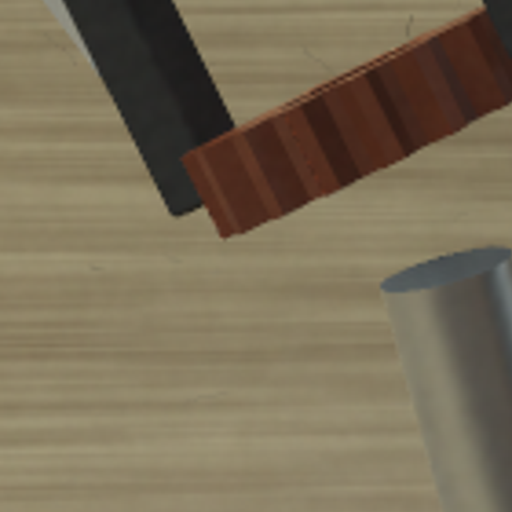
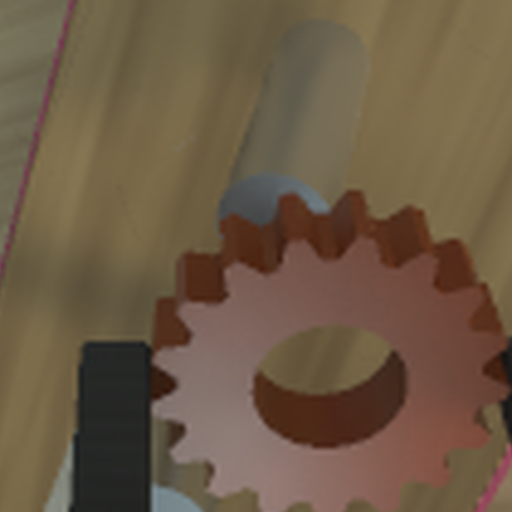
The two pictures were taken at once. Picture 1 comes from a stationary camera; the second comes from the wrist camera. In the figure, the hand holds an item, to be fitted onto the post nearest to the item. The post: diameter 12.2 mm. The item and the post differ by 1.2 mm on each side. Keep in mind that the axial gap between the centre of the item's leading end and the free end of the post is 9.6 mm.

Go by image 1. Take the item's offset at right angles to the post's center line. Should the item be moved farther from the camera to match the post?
No

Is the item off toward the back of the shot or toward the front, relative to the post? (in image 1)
Toward the back

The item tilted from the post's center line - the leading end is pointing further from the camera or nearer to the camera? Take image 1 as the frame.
nearer

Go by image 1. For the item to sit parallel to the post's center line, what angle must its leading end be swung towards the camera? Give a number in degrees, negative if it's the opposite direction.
-7

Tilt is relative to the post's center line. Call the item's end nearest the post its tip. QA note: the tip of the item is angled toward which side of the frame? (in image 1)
Right

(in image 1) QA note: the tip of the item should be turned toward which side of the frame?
Left

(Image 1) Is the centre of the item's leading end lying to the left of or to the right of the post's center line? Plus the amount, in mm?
2.2 mm left
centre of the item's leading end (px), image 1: x=389, y=155
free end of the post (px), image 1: x=446, y=269
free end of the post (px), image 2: x=274, y=225
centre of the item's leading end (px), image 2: x=321, y=335
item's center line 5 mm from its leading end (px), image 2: x=326, y=367
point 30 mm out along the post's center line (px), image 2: x=220, y=409
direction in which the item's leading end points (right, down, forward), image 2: [-0.02, -0.49, 0.87]
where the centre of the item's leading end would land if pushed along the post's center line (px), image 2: x=332, y=281
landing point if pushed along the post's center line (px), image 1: x=417, y=257

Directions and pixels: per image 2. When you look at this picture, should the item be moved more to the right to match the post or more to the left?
left

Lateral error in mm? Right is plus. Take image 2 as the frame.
7.2 mm
